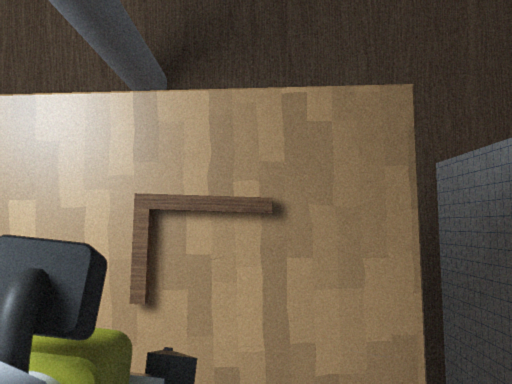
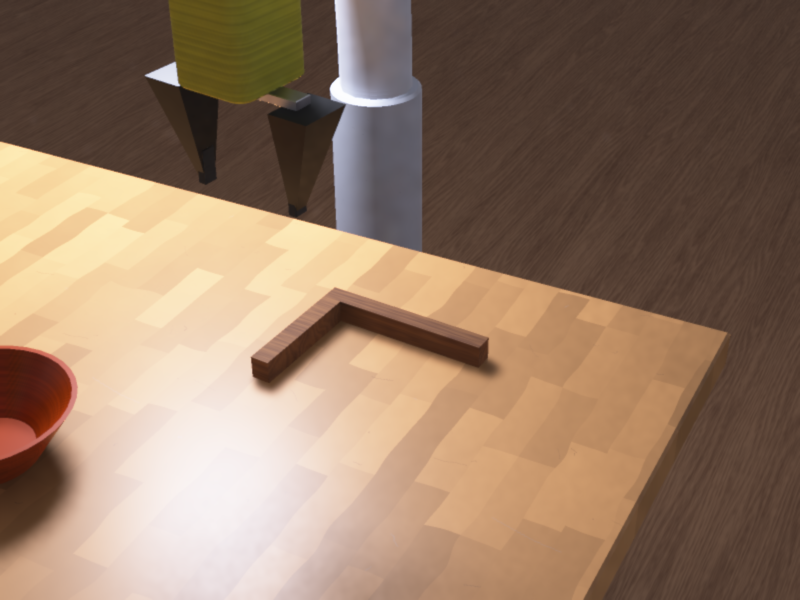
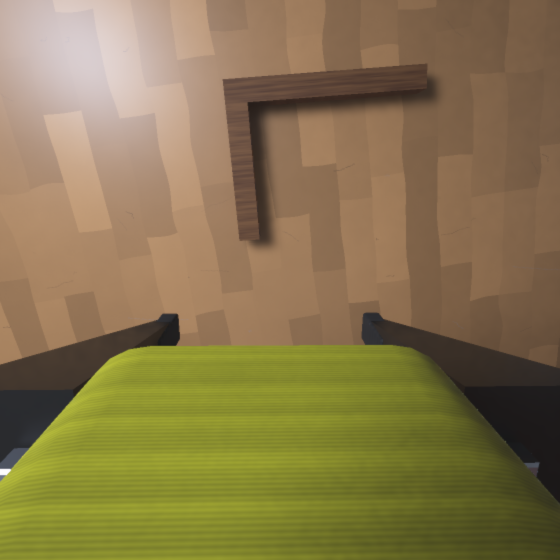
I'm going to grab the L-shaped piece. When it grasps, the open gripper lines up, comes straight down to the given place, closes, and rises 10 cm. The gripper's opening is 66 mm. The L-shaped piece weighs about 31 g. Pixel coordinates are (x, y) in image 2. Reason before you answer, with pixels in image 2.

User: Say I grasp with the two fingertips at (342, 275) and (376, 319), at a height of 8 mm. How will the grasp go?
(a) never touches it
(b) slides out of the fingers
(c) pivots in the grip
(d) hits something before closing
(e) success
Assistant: Way in: a finger hits the L-shaped piece at (381, 308).
Answer: d
